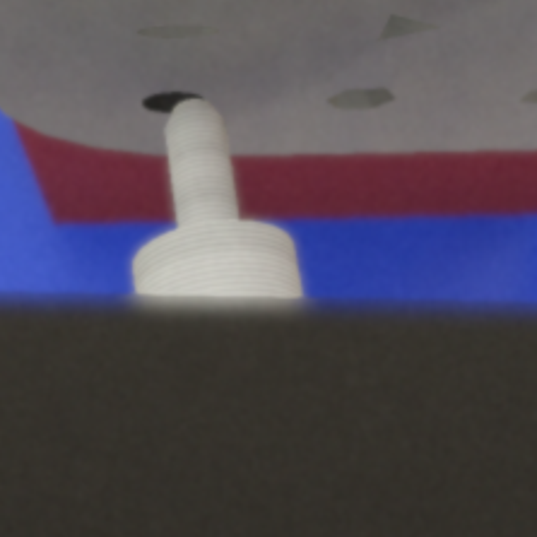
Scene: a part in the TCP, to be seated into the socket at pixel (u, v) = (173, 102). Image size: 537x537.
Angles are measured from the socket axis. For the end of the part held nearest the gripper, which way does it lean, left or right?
right
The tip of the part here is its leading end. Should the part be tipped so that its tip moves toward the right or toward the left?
Its tip should move toward the right.
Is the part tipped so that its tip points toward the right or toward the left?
Its tip points toward the left.
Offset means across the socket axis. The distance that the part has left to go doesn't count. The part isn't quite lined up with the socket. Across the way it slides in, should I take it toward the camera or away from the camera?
away
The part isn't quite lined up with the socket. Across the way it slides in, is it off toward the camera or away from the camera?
toward
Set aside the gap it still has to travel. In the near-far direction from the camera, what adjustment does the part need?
Move it farther from the camera.
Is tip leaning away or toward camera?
away
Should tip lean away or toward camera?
toward
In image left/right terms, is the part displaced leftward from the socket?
No
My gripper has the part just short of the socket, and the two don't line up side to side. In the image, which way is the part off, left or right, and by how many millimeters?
Right, 1.4 mm
